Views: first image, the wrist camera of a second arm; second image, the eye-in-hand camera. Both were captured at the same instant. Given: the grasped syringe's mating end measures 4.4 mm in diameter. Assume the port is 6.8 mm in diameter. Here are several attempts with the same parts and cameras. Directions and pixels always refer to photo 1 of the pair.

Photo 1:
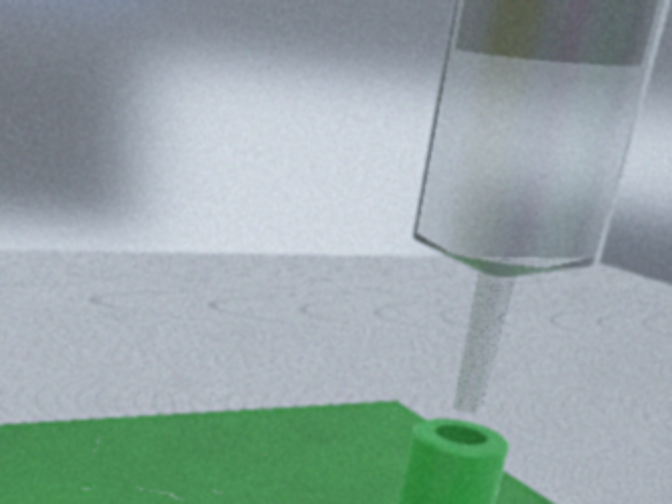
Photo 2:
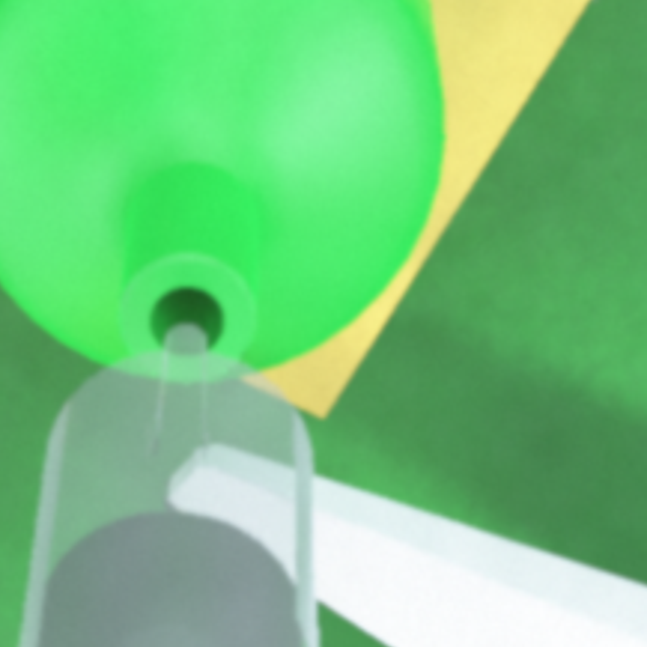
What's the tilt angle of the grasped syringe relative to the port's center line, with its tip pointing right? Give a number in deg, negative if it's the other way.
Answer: 0.0
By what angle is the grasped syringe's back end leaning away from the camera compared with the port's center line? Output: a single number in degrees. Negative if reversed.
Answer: 0.0
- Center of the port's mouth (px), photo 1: [461, 434]

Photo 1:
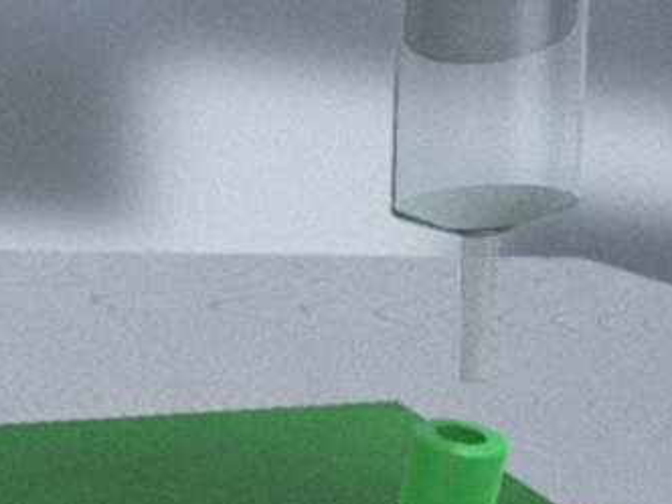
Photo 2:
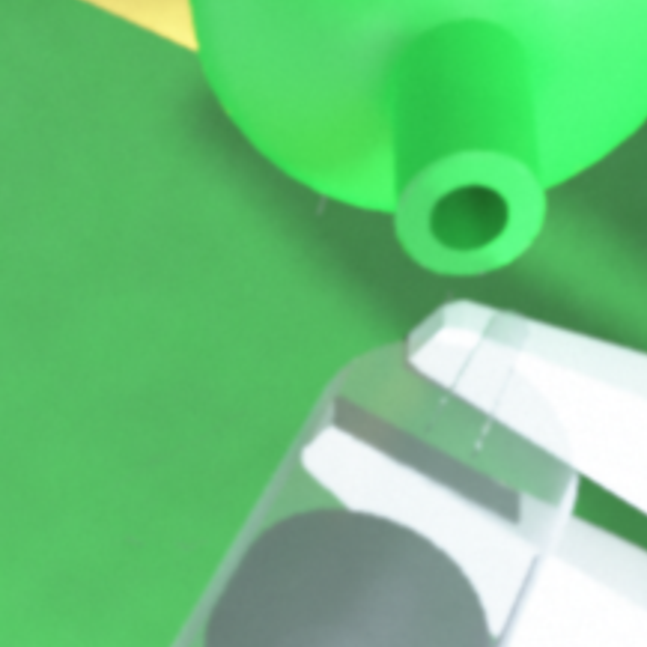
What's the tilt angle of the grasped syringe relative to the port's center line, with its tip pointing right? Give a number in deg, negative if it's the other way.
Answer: 10.4
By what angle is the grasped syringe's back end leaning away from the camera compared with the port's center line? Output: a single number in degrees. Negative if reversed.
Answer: 19.1
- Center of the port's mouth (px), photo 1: [461, 434]

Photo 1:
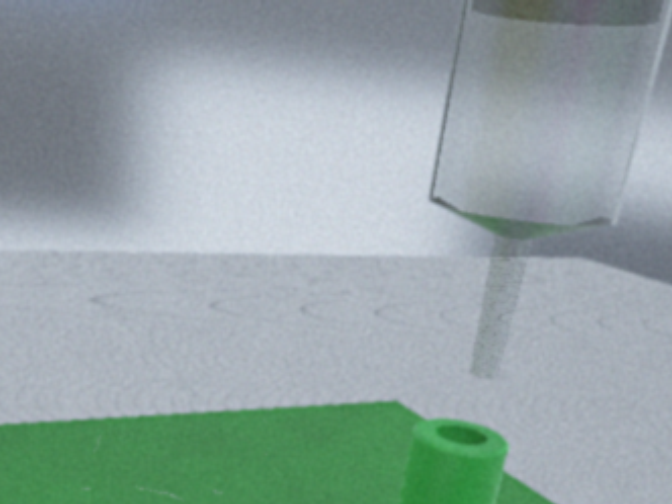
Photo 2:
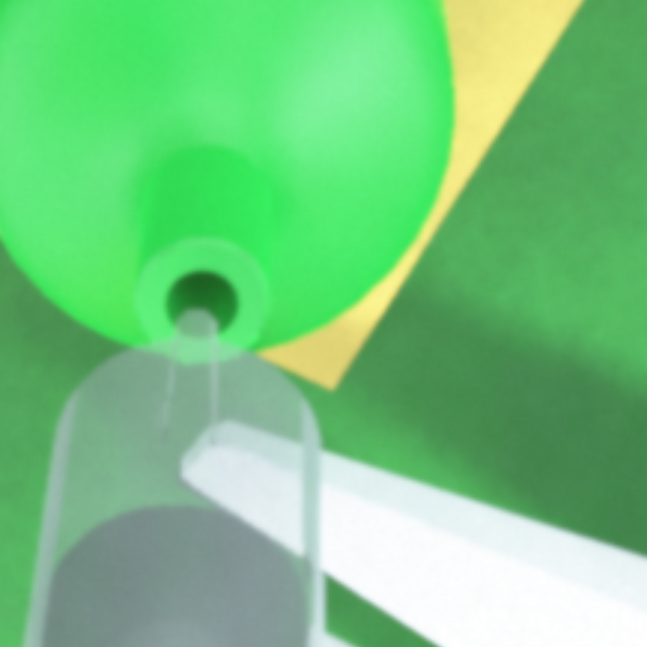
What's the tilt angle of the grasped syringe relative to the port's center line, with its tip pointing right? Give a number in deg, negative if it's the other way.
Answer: 0.4
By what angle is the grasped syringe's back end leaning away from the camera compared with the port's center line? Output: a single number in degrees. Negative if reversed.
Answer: 0.5
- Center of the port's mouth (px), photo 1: [461, 434]

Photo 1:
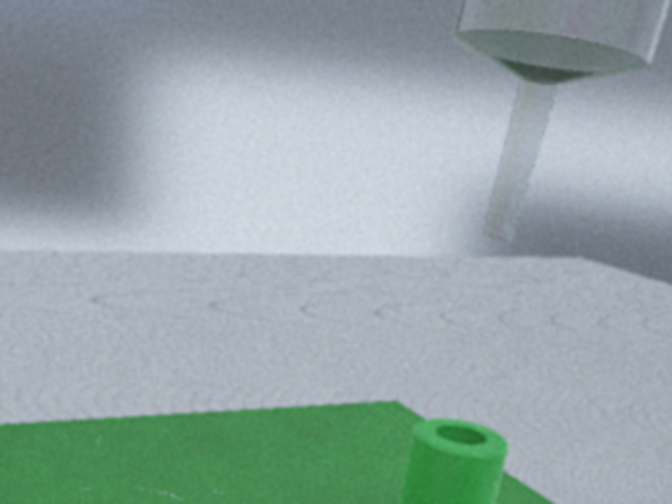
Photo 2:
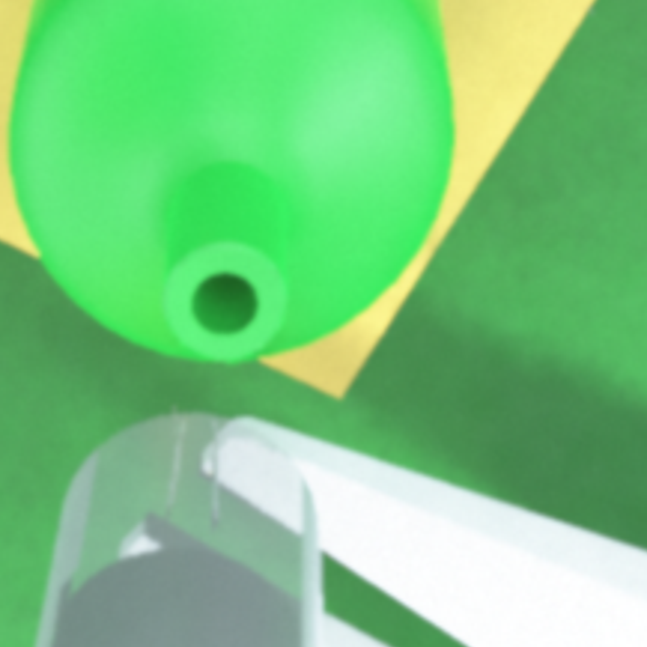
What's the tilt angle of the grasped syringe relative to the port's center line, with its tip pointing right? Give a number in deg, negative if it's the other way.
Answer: -3.3
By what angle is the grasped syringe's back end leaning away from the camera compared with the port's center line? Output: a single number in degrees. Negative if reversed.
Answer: 6.0
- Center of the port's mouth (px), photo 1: [461, 434]
